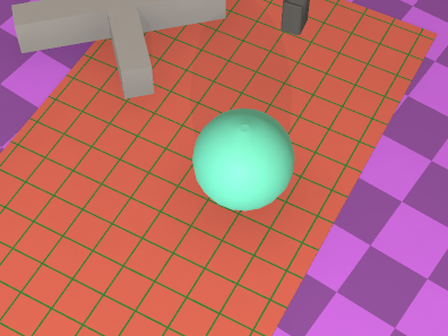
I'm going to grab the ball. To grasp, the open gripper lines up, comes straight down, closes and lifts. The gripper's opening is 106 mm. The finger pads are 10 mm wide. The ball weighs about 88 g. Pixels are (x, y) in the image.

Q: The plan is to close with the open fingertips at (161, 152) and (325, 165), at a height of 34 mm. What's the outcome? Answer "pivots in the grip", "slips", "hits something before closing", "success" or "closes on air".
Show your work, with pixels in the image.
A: Way in: clear.
The fingers overlap it by 32 mm from their tips.
Width at the pads: 64 mm
Once gripped, the pads press on it about 5° from head-on.
Weight: about 88 g
Center of mass: (243, 159), 2 mm horizontally from the middle of where it's gripped
The pads can hold that.
Answer: success
